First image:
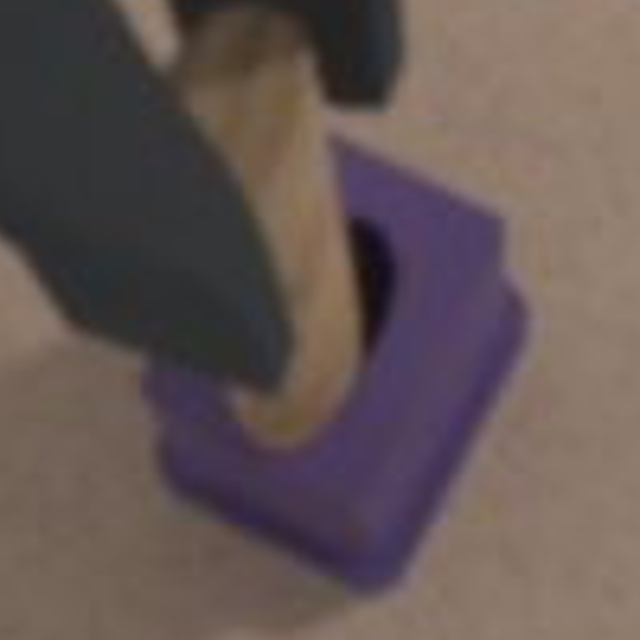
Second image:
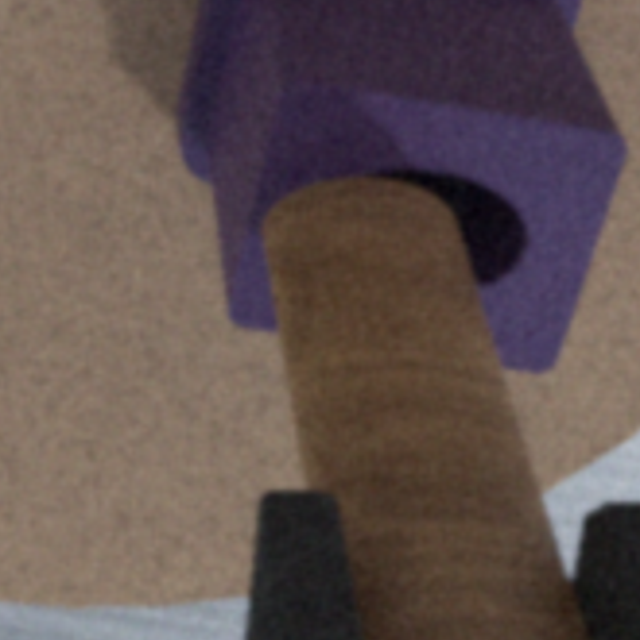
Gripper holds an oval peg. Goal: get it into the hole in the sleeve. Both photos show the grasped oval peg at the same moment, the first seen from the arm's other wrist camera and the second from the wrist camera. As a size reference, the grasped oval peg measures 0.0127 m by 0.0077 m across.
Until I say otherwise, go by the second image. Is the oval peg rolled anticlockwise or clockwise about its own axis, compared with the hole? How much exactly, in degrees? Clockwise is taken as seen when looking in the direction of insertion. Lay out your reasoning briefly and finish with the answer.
Across its tip, its midline runs from (272, 225) to (445, 231)
Matched to the hole, that would run from (273, 214) to (443, 242)
So it's rolled about 8° anticlockwise
Answer: anticlockwise, 8 degrees

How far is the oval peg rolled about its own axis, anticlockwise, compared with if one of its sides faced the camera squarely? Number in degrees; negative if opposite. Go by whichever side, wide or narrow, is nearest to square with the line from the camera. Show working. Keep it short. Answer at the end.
Across its tip, its midline runs from (272, 225) to (445, 231)
Square to the camera, that would run from (273, 250) to (445, 206)
So it's rolled about 18° clockwise
Answer: -18

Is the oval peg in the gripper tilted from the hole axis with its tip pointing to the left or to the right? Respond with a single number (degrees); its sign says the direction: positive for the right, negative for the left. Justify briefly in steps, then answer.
Tip at (359, 228)
30 mm back along its center line: (416, 466)
If it were straight, that would be at (416, 466)
The difference has a component of 0.3 px to the right
At about 18.51 px/mm, that's 0.3 / 18.51 = 0.0 mm
Its tail end leans asin(0.0 / 30) = 0° that way
Answer: 0

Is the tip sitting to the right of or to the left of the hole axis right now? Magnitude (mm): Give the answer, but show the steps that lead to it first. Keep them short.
Tip at (359, 228), hole at (423, 233)
Gap along the axis ≈ 0.2 mm
Pushed straight in, it lands at (358, 227)
Its miss has a component of 61.1 px to the left
Scale that way ≈ 15.62 px/mm
Offset = 61.1 / 15.62 = 3.9 mm
Answer: left, 3.9 mm

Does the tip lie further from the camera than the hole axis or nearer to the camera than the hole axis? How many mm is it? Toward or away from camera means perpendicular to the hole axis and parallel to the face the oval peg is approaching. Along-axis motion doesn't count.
nearer, 1.7 mm

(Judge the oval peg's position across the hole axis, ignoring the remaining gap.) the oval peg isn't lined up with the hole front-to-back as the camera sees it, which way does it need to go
back, away from the camera

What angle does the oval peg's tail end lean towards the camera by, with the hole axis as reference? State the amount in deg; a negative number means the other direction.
0
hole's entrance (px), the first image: (323, 305)
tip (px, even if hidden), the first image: (298, 361)
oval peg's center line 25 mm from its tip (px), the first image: (272, 274)
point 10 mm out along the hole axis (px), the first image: (315, 271)
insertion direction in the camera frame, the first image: [0.01, 0.27, 0.96]
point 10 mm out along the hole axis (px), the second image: (443, 303)
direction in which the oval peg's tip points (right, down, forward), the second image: [0.01, -0.57, 0.82]
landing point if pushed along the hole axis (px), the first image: (298, 361)
